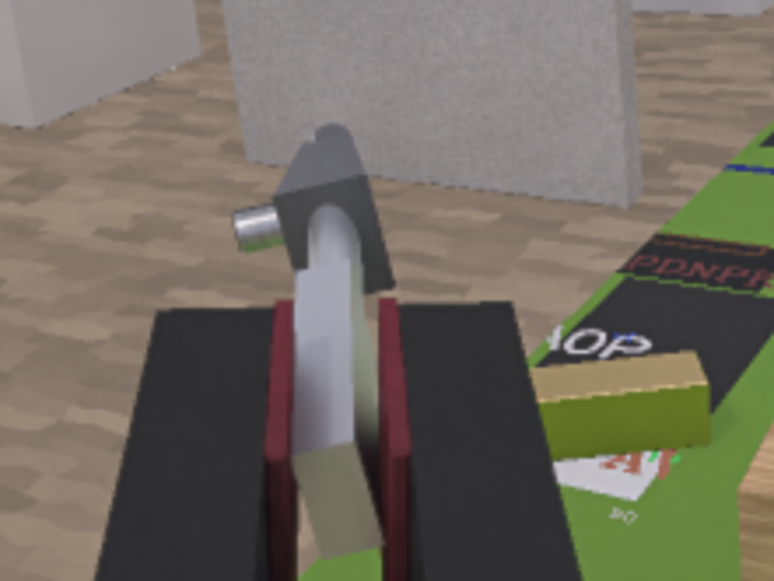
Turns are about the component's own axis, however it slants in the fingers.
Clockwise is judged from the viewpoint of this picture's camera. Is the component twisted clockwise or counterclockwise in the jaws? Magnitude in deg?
13° counterclockwise
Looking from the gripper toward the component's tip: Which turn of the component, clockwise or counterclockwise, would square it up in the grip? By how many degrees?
13° clockwise
